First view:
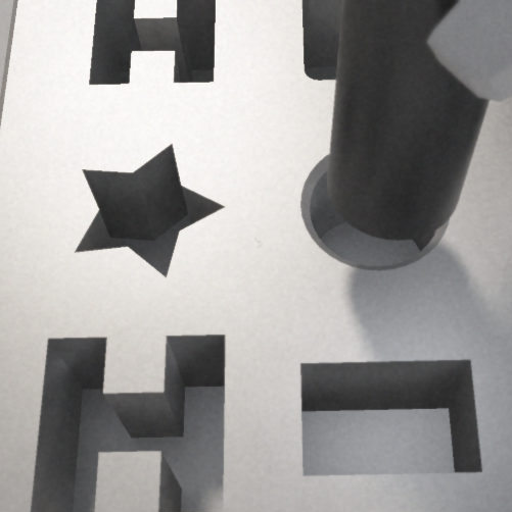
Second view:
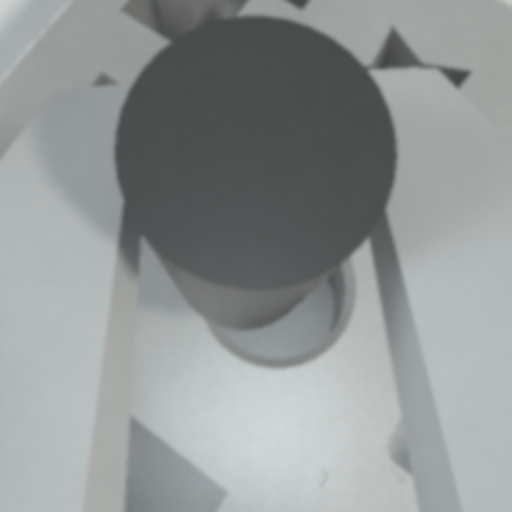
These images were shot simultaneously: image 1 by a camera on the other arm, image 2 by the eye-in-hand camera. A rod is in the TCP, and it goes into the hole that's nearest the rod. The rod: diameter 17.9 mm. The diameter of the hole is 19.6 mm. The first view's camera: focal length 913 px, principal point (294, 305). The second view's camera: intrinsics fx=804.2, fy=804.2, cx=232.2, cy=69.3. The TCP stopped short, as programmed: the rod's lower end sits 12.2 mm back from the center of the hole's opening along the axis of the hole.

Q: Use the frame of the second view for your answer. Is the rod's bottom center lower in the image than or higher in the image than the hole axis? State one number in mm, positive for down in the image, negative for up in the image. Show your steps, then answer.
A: Bottom at (242, 256), hole at (276, 284)
Gap along the axis ≈ 12.2 mm
Pushed straight in, it lands at (245, 273)
Its miss has a component of 10.2 px up in the image
Scale that way ≈ 7.26 px/mm
Offset = 10.2 / 7.26 = 1.4 mm
Answer: -1.4
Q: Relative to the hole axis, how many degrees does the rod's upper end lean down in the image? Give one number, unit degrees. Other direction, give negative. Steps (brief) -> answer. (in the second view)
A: Bottom at (242, 256)
50 mm back along its center line: (253, 162)
If it were straight, that would be at (224, 113)
The difference has a component of 48.5 px down in the image
At about 13.64 px/mm, that's 48.5 / 13.64 = 3.6 mm
Its upper end leans asin(3.6 / 50) = 4° that way, so its bottom points up in the image
Answer: 4
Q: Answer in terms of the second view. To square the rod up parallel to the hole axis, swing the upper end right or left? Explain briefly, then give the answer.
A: Bottom at (242, 256)
50 mm back along its center line: (253, 162)
If it were straight, that would be at (224, 113)
The difference has a component of 29.0 px right
At about 14.42 px/mm, that's 29.0 / 14.42 = 2.0 mm
Its upper end leans asin(2.0 / 50) = 2° that way, so its bottom points left
Answer: Left
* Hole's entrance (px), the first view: (375, 203)
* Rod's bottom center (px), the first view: (393, 184)
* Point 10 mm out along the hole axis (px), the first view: (380, 166)
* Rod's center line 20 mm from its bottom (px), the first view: (413, 80)
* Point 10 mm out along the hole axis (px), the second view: (277, 270)
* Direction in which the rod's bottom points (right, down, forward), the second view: [0.00, 0.35, 0.94]
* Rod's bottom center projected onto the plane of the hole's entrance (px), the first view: (386, 229)
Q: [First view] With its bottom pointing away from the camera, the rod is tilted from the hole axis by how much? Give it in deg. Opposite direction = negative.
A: -5
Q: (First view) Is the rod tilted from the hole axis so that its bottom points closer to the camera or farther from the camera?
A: Closer
